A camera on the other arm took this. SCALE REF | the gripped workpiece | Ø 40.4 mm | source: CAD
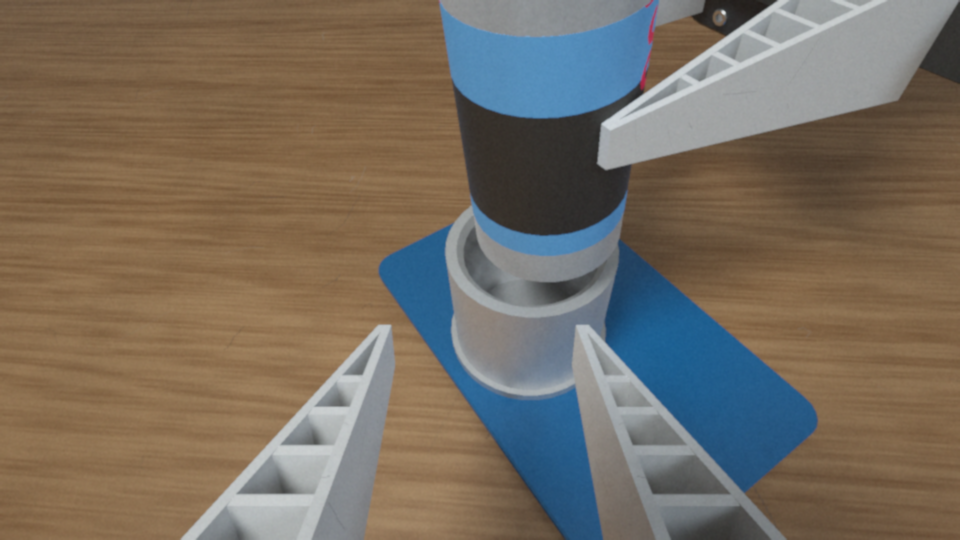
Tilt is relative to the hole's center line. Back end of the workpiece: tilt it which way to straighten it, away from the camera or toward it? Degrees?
Away from the camera, 2°
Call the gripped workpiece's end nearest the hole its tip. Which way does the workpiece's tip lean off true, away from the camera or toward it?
Away
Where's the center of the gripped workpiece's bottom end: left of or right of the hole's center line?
right
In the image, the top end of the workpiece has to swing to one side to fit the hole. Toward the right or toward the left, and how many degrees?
Toward the right, 3°
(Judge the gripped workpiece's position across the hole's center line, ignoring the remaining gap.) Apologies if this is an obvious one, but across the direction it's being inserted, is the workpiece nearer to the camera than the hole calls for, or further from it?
nearer
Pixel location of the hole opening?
(531, 246)
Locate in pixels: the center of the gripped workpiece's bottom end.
(547, 229)
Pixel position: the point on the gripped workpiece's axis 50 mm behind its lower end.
(547, 70)
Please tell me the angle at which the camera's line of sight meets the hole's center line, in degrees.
42°
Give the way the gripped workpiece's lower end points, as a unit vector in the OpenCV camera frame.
[0.10, 0.60, 0.79]
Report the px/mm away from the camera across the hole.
2.4
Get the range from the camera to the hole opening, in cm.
16.2 cm
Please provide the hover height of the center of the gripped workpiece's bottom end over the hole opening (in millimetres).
11 mm
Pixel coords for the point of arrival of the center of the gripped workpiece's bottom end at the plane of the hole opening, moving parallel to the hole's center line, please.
(545, 254)
